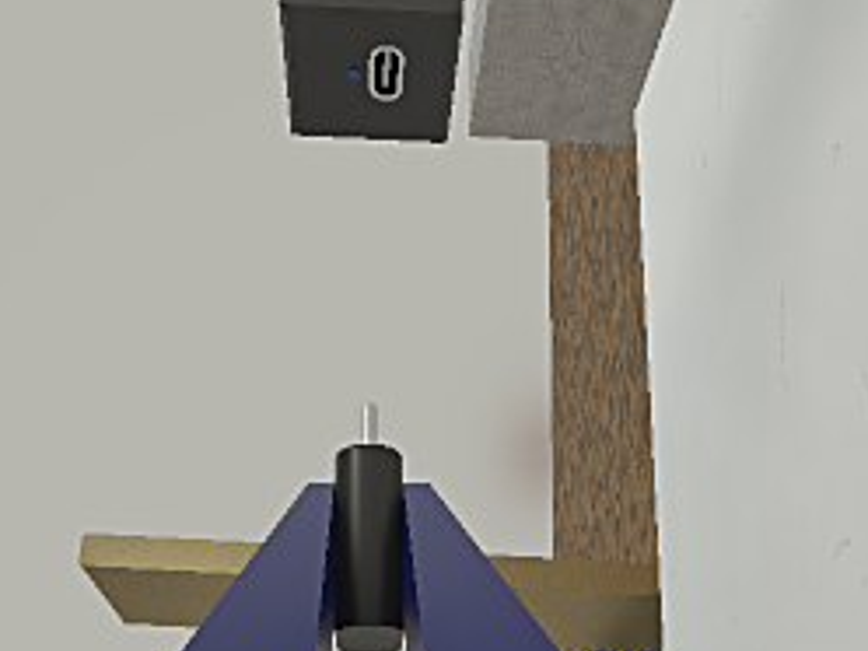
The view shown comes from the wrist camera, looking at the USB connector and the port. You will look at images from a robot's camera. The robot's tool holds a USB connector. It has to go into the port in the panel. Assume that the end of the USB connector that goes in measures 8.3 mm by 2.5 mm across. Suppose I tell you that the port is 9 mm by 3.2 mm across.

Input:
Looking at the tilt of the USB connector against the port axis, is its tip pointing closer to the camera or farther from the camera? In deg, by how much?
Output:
5° farther
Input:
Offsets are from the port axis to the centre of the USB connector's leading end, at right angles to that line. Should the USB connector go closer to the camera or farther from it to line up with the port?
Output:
Closer
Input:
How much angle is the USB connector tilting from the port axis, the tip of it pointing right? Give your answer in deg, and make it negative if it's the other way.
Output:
-3
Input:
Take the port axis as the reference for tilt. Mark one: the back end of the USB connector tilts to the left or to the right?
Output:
right
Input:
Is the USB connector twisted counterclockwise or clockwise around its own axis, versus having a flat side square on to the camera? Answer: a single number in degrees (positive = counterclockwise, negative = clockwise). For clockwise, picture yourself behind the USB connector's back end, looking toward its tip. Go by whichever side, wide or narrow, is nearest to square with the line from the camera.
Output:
0
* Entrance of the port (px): [386, 73]
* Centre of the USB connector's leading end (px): [368, 417]
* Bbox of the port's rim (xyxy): [374, 49, 398, 96]
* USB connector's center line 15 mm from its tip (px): [368, 527]
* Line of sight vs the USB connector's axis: 62°
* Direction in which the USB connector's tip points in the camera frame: [-0.01, -0.93, 0.37]
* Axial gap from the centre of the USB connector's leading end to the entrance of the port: 50.1 mm
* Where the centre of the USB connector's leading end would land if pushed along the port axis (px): [386, 87]
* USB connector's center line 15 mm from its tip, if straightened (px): [361, 530]
